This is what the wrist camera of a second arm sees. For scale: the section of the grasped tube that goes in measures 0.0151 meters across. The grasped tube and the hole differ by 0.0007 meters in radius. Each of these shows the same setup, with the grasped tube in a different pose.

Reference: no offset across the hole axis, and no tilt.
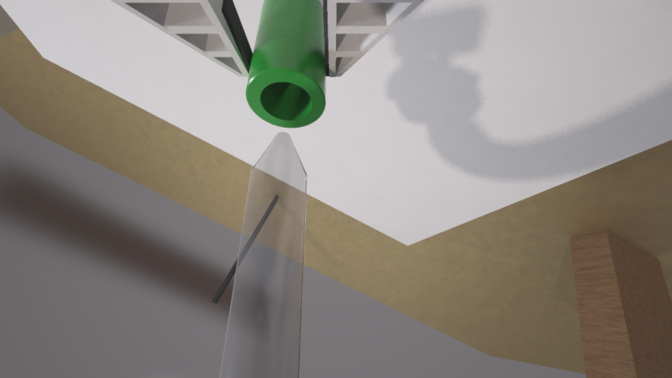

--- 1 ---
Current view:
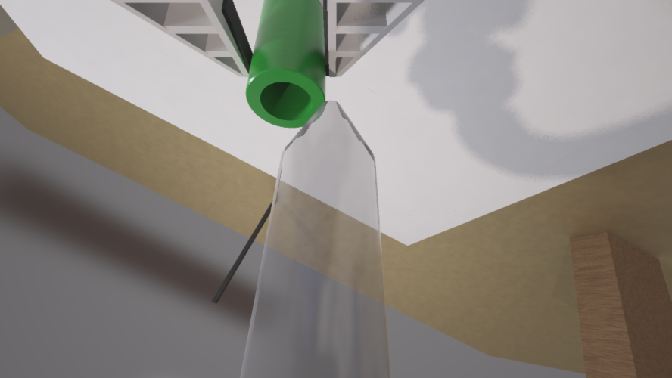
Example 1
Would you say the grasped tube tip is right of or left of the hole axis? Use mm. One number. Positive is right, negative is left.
11
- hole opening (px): (286, 102)

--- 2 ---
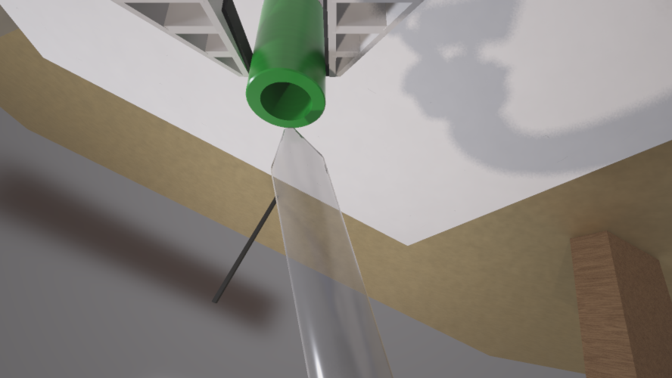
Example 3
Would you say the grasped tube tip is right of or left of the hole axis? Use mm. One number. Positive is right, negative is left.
2
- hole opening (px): (286, 102)

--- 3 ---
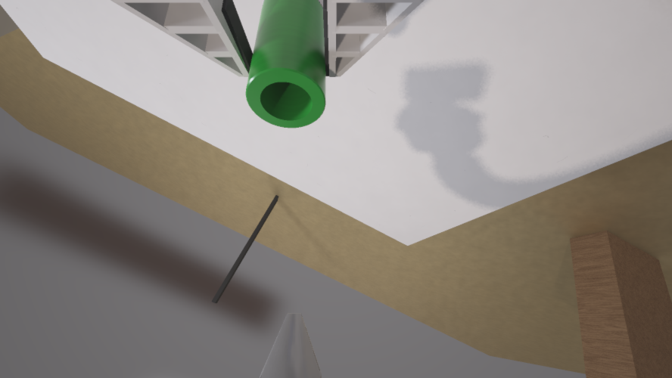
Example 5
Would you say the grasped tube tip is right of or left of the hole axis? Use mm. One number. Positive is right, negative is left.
6
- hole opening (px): (286, 102)

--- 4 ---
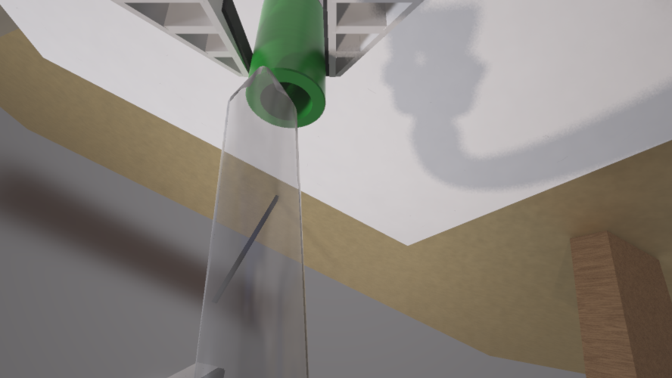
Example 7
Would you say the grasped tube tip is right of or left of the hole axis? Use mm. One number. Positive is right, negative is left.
-7
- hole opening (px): (286, 102)

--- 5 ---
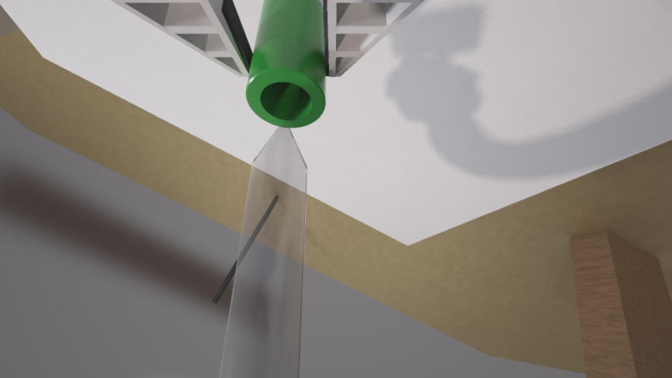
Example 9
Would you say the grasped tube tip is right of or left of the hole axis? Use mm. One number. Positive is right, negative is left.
0
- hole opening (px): (286, 102)

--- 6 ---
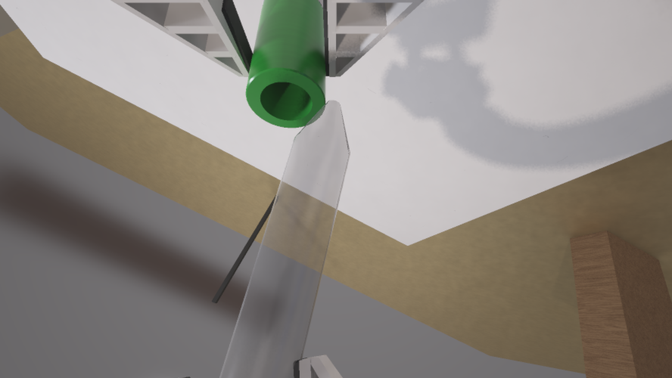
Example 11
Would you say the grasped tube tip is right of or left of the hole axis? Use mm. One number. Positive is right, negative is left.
14
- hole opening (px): (286, 102)

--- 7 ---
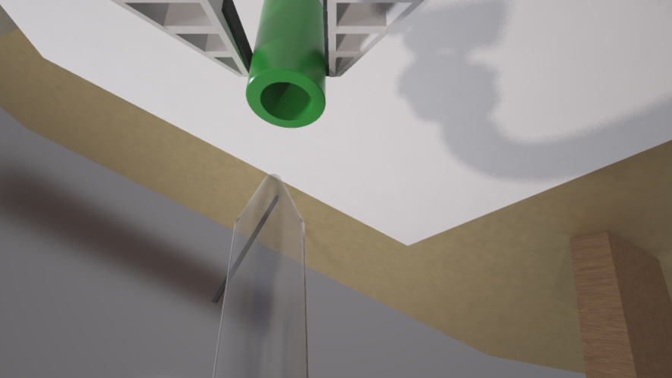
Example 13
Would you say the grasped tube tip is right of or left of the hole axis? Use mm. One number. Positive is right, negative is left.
-2
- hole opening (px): (286, 102)
